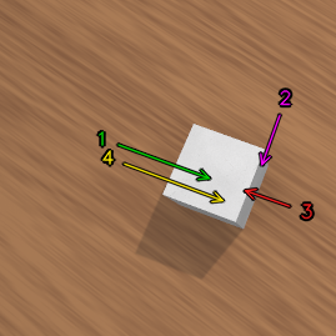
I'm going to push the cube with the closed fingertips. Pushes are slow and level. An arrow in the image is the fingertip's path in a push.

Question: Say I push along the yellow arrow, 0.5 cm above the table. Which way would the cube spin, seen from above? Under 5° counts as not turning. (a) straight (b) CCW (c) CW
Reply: b
